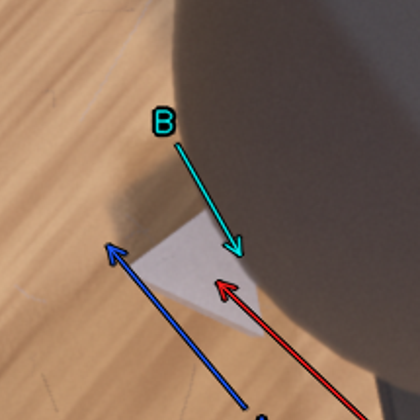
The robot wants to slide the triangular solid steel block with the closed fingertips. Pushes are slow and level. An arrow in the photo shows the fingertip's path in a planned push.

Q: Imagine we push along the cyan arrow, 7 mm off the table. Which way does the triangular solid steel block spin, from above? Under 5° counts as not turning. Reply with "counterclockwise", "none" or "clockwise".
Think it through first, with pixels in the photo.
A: The push goes from (177, 145) to (239, 254).
In the photo, it goes mostly down.
The center of mass is at (205, 268).
The push's line passes right of the center of mass.
Pushing down, right of the center of mass, turns it clockwise.
Answer: clockwise
